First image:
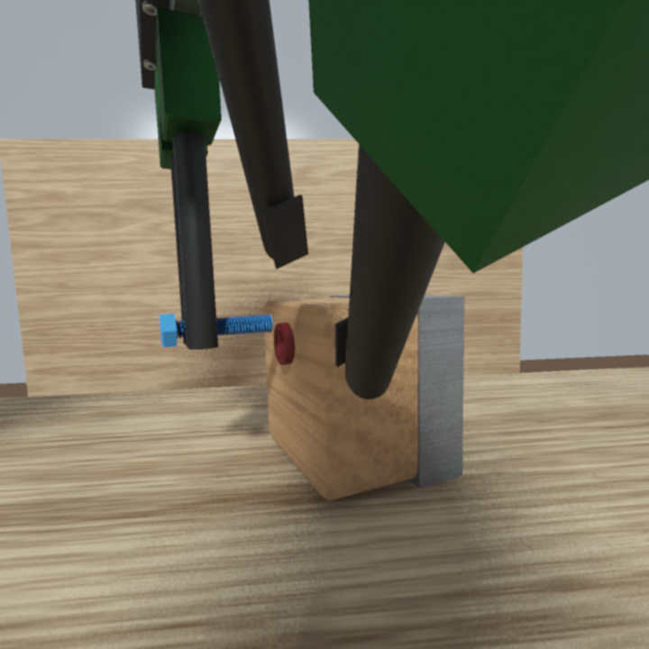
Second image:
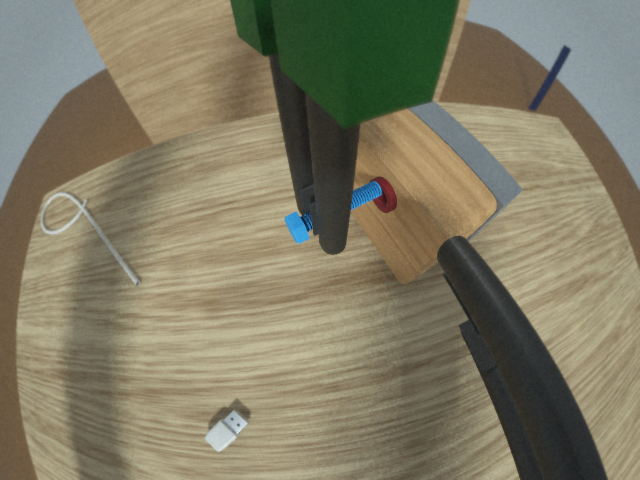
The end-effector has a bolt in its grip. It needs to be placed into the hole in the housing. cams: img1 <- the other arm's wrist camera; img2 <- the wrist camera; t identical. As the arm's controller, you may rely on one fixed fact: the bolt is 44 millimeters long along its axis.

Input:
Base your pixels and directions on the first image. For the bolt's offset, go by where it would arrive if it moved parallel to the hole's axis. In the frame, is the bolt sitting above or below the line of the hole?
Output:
Above
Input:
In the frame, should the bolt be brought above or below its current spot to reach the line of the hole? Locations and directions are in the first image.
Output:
Below
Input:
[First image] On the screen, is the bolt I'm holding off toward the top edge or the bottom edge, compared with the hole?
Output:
top
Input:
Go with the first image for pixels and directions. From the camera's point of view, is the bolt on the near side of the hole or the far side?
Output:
The near side.
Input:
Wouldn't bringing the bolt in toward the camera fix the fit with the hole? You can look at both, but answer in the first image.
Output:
No
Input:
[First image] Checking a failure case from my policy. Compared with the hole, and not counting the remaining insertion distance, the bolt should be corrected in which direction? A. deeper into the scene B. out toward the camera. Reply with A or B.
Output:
A
